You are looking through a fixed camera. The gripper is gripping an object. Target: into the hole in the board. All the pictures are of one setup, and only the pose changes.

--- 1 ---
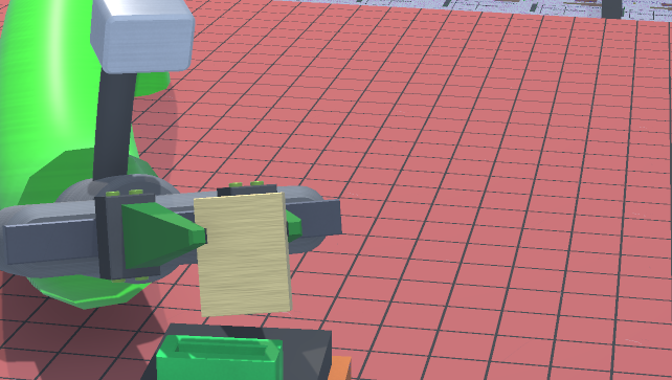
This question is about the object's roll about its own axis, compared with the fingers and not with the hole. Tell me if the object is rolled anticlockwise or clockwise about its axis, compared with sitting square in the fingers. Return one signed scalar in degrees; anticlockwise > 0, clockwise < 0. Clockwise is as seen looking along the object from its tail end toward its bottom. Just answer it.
-29

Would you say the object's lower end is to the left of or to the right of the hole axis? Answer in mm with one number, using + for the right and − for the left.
8.8

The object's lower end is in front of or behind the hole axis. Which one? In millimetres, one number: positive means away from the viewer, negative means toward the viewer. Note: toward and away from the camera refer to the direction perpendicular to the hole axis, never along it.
-4.9

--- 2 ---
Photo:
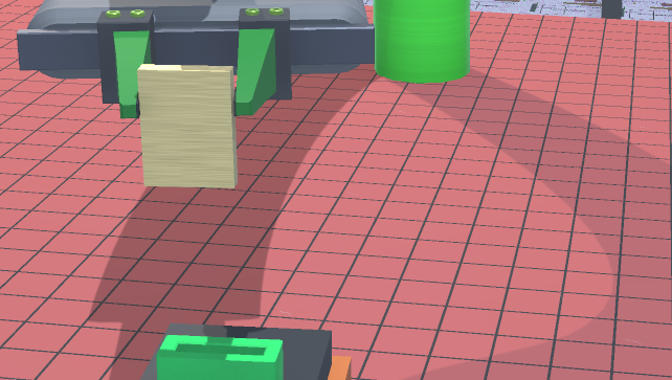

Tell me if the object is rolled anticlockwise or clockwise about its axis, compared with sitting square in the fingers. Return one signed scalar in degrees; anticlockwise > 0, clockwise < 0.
-8

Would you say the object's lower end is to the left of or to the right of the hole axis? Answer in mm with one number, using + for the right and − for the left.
-7.3

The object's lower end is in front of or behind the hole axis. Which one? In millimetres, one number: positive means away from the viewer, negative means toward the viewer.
2.6
